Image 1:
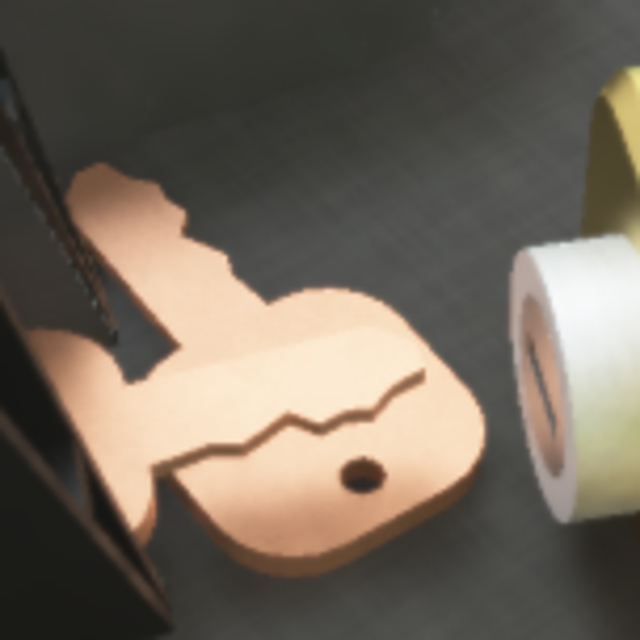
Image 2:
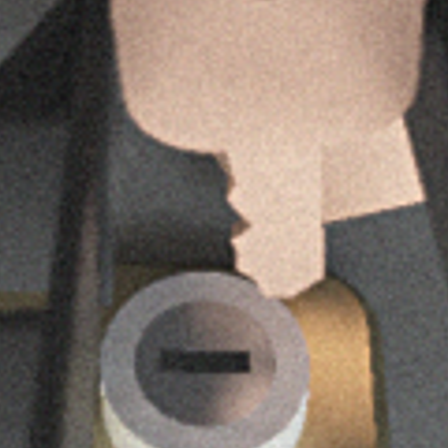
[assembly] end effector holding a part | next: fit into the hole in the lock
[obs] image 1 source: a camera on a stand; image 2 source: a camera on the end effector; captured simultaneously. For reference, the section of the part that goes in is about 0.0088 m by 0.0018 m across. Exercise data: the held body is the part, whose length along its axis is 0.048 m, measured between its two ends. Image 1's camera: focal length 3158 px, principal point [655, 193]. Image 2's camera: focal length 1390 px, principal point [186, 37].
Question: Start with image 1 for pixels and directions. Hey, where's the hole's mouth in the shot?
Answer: [542, 385]
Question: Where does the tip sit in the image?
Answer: [421, 362]
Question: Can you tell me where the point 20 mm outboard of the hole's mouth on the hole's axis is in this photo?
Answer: [290, 424]
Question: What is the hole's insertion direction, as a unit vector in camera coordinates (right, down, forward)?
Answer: [0.96, -0.14, 0.23]
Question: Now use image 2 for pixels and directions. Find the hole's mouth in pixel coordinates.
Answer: [204, 361]
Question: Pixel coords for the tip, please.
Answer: [278, 289]
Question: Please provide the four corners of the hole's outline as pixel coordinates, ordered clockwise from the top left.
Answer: [159, 349], [250, 351], [251, 374], [158, 372]
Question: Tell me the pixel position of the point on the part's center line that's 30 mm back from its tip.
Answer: [269, 83]
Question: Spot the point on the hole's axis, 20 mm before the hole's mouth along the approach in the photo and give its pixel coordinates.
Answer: [207, 254]
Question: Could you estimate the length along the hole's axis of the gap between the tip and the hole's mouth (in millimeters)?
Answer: 8.1 mm
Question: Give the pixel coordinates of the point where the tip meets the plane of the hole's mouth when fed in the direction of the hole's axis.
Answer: [274, 331]
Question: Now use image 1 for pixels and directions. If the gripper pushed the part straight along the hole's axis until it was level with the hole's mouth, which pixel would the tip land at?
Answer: [519, 347]
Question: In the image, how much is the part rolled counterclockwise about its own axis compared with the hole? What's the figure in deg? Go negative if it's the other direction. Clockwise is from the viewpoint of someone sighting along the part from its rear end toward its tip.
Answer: +2
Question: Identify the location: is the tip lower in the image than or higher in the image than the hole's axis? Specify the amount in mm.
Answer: higher, 3.3 mm
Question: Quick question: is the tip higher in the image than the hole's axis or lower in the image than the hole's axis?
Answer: higher
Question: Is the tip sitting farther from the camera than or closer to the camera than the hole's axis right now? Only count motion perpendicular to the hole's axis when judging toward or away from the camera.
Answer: farther
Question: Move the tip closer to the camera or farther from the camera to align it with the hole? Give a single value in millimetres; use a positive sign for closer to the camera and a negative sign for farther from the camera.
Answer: +7.5
